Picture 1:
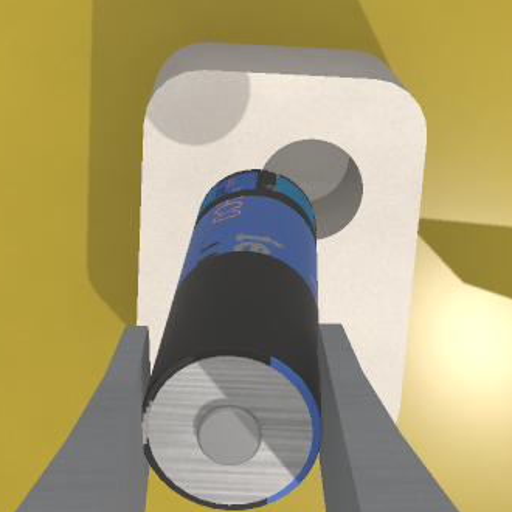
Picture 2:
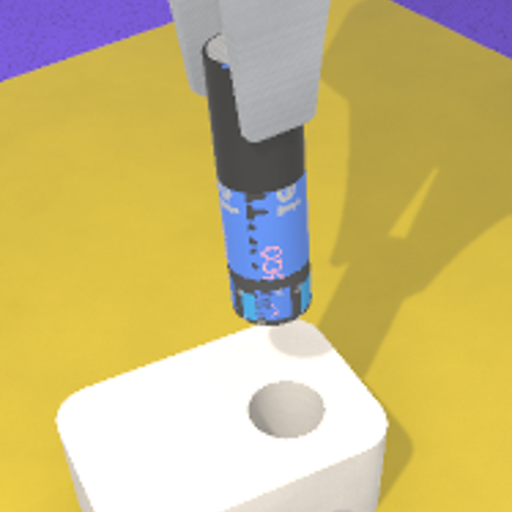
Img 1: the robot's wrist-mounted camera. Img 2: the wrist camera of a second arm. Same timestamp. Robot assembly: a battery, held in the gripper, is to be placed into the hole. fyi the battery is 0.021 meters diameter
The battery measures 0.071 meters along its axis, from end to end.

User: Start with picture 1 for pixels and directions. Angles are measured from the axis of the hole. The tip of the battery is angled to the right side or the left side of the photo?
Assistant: It is angled to the right side.
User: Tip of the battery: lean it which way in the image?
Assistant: Left
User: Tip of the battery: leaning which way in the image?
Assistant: Right
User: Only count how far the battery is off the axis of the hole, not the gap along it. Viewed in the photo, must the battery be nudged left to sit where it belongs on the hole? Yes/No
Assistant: No
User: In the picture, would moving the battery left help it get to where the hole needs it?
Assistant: No
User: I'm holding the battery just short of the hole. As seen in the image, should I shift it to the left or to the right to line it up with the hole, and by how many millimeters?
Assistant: To the right, 11.1 mm
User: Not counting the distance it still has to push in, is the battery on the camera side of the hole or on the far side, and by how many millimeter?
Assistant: On the camera side, 4.6 mm.
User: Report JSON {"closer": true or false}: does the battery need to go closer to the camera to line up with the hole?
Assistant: {"closer": false}
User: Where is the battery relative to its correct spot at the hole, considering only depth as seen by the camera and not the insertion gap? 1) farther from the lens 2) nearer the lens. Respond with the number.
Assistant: 2
